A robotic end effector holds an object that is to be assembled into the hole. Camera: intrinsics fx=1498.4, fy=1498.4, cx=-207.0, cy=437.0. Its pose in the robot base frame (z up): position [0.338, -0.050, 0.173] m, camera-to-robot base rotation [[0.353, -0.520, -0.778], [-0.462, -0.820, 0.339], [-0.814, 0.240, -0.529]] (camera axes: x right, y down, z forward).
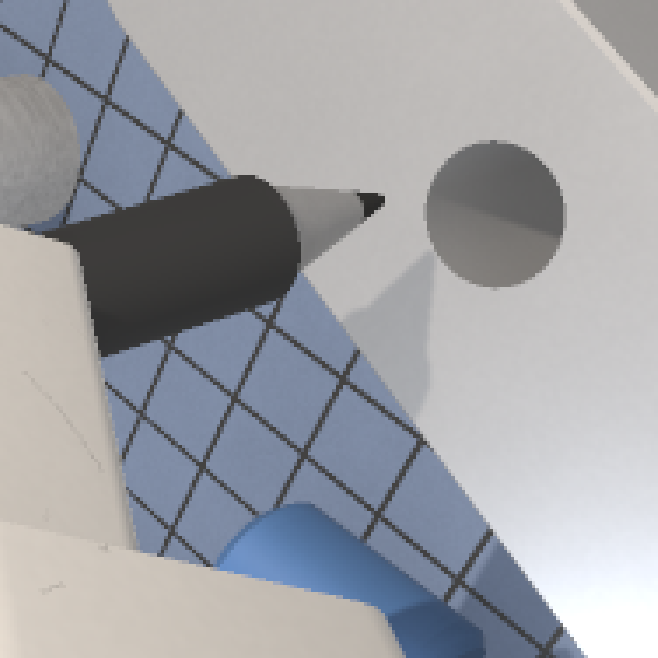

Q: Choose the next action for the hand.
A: Tilt the object's tail end 11° toward the viewer, pivoting on its leading end. Shift the object 3.8 mm toward the bottom of the picture and 3.1 mm toward the viewer. Then push it straight in.
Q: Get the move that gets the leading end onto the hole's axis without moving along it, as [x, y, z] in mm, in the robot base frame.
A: [1.1, -4.7, 0.0]
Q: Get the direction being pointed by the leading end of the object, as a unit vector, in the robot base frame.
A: [0.19, -0.06, -0.98]
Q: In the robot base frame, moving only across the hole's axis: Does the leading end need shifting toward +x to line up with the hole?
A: yes
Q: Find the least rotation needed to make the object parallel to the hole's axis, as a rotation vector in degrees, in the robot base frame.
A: [3, 11, 0]
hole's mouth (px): (492, 215)
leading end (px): (380, 199)
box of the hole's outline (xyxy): [425, 140, 565, 287]
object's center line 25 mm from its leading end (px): (141, 273)
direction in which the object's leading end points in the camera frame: [0.89, -0.29, 0.35]
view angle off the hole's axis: 32°
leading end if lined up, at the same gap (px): (423, 234)
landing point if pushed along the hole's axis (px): (450, 181)
